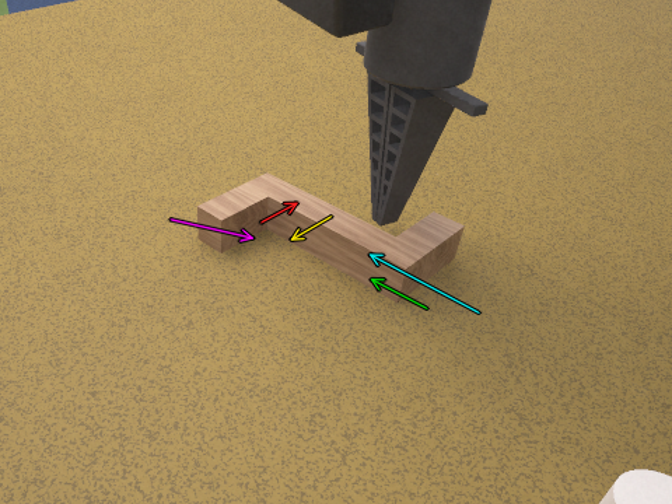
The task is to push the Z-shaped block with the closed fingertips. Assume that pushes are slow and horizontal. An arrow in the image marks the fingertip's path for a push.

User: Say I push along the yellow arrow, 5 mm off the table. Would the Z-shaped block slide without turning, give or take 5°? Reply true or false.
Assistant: false
